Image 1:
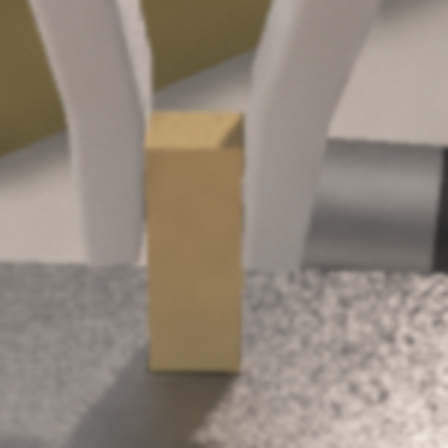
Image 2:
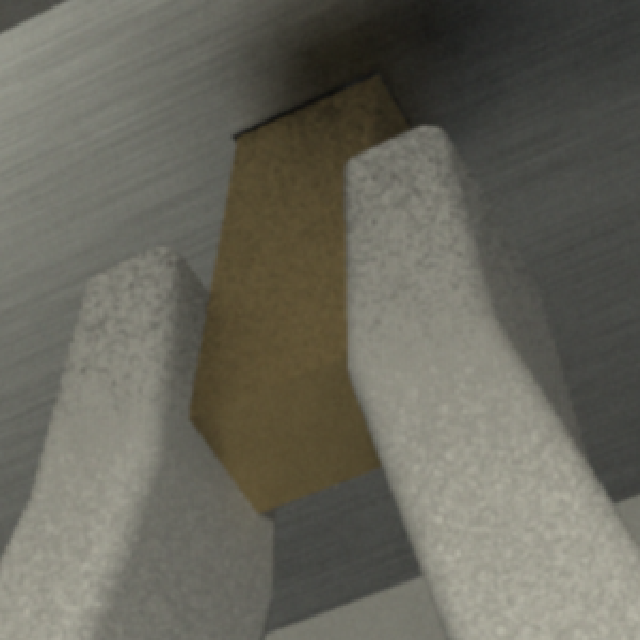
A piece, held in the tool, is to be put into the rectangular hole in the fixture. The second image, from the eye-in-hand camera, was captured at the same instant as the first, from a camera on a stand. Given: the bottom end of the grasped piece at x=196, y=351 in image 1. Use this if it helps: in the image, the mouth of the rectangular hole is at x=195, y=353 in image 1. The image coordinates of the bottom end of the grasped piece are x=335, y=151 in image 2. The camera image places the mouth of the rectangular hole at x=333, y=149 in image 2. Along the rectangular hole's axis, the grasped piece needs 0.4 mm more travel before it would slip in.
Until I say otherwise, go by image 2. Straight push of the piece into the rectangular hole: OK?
Yes. It's lined up and straight, so push it straight in.

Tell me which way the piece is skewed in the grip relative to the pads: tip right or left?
Right

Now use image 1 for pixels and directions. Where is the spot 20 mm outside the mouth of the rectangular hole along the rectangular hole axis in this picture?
x=197, y=227

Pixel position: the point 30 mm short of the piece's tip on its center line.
x=195, y=155

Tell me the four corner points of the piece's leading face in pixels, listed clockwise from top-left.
x=153, y=331, x=242, y=332, x=240, y=371, x=149, y=369

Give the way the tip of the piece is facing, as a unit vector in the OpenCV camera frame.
[0.06, 0.76, 0.65]

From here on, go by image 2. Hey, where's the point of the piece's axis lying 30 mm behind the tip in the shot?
x=309, y=400

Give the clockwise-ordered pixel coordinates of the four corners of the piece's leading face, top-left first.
x=237, y=137, x=378, y=74, x=432, y=165, x=293, y=224

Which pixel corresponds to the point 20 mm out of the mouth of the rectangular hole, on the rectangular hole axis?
x=325, y=306

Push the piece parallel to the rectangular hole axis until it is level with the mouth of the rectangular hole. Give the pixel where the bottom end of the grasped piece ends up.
x=335, y=148

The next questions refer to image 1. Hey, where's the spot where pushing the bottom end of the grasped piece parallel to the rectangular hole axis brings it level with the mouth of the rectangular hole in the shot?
x=196, y=353

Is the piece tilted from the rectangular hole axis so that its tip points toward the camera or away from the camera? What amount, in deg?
Toward, 1 degree

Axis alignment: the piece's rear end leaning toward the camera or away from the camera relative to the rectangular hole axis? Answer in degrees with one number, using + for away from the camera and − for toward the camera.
+1
